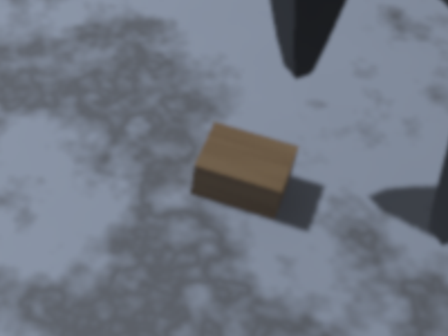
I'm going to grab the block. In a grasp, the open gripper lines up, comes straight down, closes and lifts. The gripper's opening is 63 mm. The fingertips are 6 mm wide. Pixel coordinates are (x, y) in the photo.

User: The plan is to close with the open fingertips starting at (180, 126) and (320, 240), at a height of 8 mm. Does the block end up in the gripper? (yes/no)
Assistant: yes
